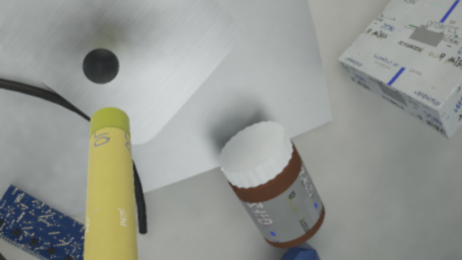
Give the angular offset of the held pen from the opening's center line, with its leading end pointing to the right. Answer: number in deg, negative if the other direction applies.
-1
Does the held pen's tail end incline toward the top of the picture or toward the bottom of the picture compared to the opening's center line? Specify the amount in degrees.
Down, 18°
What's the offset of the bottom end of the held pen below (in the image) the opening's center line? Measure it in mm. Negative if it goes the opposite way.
0.0
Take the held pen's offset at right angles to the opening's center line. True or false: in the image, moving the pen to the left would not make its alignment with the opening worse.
True
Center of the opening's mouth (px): [100, 66]
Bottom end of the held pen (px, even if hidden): [110, 119]
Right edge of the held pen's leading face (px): [125, 119]
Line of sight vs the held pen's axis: 40°
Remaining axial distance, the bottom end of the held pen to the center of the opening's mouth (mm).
Unclear from nearly end-on: roughly 46 to 63 mm. A side view would help.
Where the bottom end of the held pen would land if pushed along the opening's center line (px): [110, 66]
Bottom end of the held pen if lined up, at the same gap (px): [95, 119]
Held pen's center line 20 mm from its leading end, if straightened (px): [109, 154]
